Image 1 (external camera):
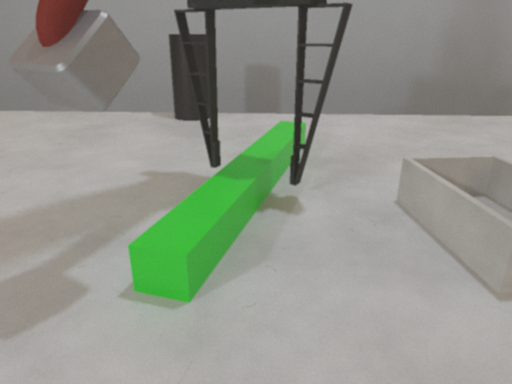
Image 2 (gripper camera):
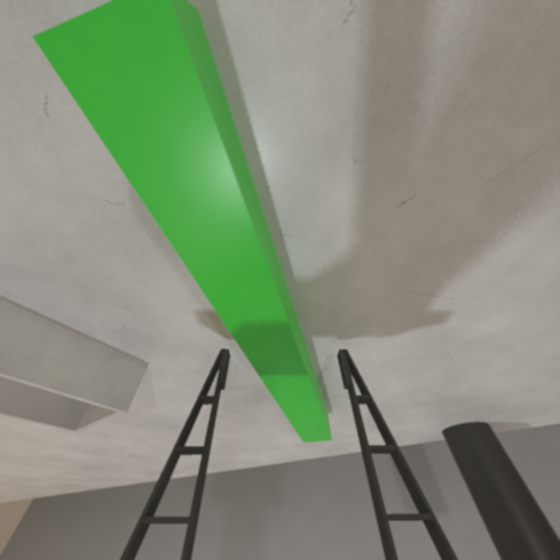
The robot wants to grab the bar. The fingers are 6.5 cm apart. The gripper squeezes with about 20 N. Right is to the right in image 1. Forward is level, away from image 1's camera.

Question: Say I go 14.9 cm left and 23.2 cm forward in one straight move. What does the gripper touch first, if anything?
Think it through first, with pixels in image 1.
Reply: Path of the gripper's tip: (252, 174) to (139, 115)
Height above the table: 1.0 cm to 1.0 cm
After 2.1 cm, a finger hits the bar at (272, 158).
Answer: The bar
